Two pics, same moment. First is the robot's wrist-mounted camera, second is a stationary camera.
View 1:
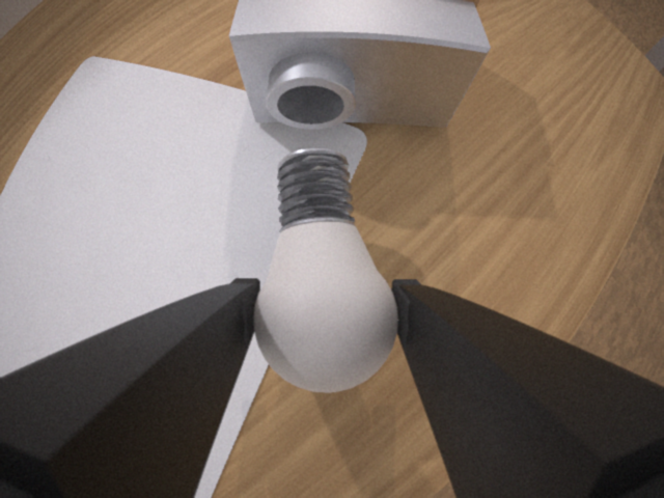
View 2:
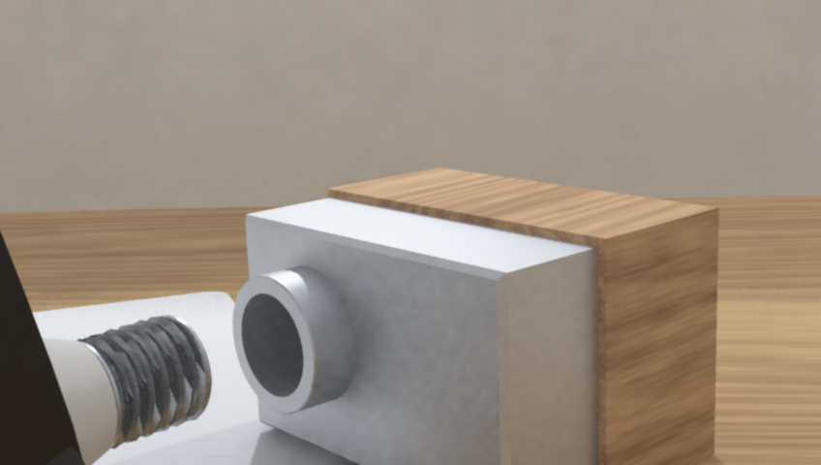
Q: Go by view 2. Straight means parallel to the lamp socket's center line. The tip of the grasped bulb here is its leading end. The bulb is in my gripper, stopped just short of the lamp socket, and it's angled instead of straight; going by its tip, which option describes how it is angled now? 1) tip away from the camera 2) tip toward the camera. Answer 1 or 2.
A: 1
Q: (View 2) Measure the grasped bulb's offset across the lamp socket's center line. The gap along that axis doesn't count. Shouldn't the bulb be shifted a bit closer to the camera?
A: No
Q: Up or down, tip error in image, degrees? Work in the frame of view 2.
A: Up 2°
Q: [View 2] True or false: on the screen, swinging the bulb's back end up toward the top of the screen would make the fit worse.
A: False
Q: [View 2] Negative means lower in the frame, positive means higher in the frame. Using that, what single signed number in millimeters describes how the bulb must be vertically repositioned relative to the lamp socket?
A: -1.1 mm
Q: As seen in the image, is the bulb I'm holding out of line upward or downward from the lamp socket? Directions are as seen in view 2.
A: upward
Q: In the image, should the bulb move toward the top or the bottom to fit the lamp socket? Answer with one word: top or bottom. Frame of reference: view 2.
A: bottom
